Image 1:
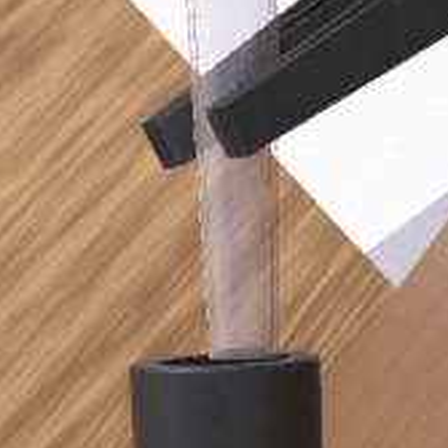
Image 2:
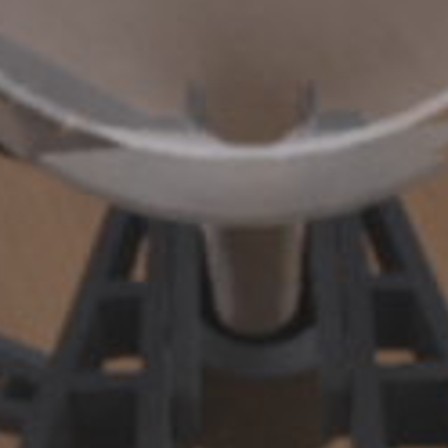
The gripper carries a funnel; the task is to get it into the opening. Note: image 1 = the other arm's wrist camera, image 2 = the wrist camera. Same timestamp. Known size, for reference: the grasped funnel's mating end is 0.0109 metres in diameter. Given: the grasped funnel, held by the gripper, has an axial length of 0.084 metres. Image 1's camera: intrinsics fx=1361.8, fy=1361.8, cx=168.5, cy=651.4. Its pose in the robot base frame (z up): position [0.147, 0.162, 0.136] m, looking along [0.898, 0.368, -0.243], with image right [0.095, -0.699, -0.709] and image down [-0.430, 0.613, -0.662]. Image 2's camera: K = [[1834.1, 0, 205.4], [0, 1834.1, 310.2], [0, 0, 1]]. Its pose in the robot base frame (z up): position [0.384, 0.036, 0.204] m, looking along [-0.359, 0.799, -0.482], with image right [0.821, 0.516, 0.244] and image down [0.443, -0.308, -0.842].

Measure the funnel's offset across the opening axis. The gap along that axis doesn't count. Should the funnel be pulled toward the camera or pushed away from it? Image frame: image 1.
pulled
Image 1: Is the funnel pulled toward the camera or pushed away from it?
pushed
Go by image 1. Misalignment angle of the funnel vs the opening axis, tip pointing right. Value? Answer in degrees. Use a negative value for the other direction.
-0.1
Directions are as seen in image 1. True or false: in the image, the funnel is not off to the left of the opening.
True
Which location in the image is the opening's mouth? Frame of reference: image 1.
(224, 359)
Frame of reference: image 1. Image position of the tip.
(244, 356)
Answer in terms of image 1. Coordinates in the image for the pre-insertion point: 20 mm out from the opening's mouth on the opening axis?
(216, 190)
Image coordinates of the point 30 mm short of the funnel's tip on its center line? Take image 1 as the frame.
(234, 99)
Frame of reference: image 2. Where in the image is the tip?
(256, 296)
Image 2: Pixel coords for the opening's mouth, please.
(260, 274)
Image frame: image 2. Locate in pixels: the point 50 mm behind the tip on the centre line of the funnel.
(249, 73)
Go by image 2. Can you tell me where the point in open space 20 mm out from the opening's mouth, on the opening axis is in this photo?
(259, 197)
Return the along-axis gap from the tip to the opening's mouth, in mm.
0.2 mm
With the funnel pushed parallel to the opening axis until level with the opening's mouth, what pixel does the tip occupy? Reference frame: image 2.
(256, 297)
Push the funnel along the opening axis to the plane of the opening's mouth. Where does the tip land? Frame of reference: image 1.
(244, 357)
